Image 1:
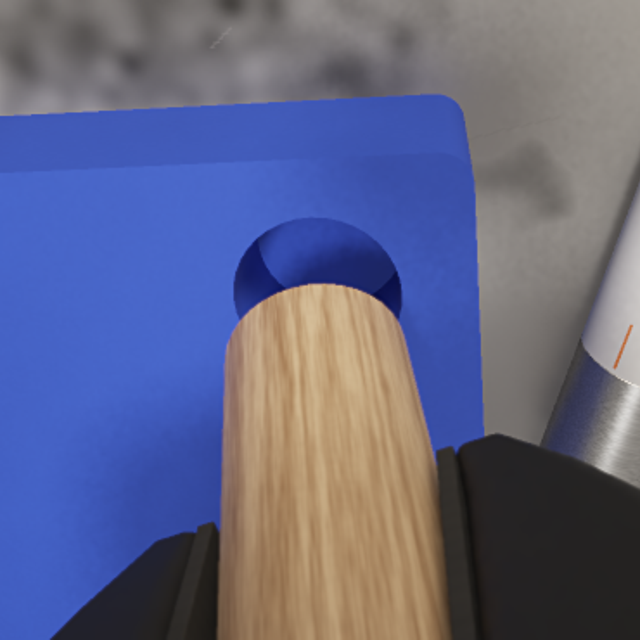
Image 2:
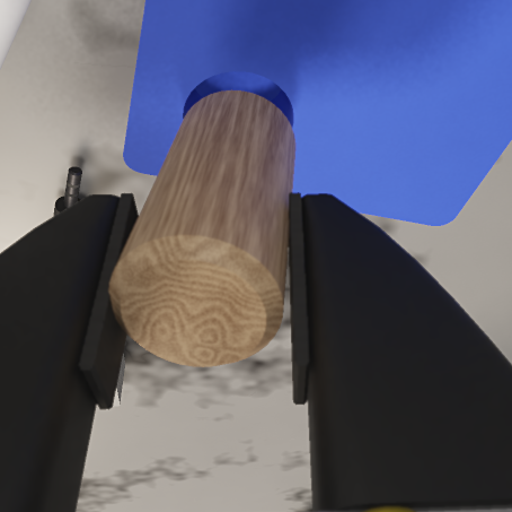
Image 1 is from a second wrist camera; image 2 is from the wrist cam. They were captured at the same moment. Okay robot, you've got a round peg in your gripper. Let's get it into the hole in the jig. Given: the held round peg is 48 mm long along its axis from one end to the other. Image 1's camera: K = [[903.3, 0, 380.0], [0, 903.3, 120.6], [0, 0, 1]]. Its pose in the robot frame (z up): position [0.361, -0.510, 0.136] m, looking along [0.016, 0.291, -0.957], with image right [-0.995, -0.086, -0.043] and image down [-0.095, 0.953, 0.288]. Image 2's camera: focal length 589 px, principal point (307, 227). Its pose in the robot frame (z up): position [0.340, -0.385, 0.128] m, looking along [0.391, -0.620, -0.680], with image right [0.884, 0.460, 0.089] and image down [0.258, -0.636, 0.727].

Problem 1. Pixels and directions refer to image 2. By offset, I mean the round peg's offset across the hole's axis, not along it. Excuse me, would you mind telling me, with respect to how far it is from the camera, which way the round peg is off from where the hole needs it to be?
Too near the camera
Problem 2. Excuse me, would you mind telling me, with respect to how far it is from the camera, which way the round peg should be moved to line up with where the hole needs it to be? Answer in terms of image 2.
Farther from the camera
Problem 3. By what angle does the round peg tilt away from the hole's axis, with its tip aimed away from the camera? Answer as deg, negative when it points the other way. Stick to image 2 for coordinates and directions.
12
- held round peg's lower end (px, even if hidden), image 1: (315, 348)
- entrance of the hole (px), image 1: (317, 296)
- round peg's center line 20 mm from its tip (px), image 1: (329, 474)
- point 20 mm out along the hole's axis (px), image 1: (297, 380)
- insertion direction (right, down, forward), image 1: [0.04, -0.29, 0.96]
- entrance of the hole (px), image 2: (239, 119)
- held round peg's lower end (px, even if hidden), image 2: (238, 141)
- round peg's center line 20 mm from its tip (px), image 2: (224, 196)
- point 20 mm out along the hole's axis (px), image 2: (240, 186)
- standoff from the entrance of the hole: 10 mm
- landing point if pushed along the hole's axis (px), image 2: (238, 111)
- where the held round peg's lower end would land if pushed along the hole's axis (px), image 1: (323, 309)
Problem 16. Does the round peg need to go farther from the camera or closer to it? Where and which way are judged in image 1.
Closer to the camera, by 2 mm.
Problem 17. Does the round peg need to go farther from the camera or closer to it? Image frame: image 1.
Closer to the camera, by 2 mm.
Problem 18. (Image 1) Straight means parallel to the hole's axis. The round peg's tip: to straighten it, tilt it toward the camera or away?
Away, by 7°.
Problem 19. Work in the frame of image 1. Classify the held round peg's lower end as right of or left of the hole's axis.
right
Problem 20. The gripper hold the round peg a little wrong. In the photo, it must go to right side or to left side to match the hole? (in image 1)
Left side
